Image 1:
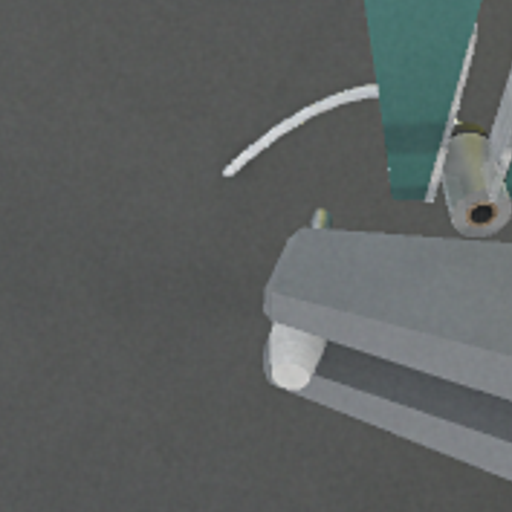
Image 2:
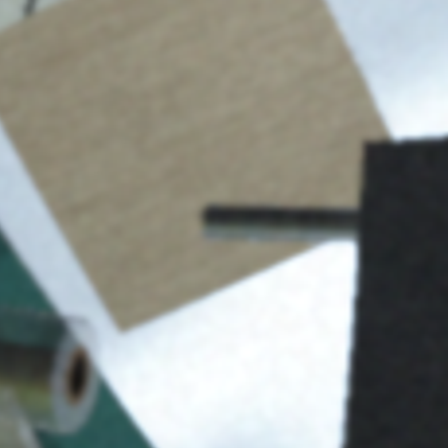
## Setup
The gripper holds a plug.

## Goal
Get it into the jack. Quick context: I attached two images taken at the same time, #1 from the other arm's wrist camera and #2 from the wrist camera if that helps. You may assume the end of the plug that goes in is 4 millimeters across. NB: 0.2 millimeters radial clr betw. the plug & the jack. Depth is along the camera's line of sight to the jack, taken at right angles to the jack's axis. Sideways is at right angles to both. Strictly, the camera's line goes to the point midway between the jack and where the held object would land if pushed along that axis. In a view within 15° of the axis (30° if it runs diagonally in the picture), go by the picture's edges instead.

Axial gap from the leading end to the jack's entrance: 0.002 m
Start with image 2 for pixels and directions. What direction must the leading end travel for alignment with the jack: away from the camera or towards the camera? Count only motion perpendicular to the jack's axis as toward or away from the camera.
Towards
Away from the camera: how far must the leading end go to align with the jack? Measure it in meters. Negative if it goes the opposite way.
-0.024
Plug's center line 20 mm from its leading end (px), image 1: x=308, y=287
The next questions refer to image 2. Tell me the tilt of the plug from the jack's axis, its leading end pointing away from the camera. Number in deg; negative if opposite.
-8.5
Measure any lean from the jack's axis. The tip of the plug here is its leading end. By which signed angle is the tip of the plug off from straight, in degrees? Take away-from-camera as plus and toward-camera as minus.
-8.5°
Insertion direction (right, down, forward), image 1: [0.01, -0.74, 0.67]
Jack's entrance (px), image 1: x=481, y=214
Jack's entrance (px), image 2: x=77, y=375
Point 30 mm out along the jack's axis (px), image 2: x=403, y=417
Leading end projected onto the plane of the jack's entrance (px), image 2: x=181, y=218
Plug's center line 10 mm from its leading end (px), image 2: x=292, y=223
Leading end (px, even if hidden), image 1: x=322, y=217
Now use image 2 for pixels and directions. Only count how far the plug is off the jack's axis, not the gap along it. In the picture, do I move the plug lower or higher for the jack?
Move it lower in the picture.
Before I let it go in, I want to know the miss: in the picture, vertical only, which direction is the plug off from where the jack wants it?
Up
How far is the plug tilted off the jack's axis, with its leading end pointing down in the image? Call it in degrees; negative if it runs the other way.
3.6
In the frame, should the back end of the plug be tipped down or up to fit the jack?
down
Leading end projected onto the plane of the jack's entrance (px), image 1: x=321, y=209
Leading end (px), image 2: x=202, y=220
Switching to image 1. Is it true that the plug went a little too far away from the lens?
No
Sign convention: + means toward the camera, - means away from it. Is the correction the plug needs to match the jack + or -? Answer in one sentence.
The correction is -.
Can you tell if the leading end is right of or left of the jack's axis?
Left
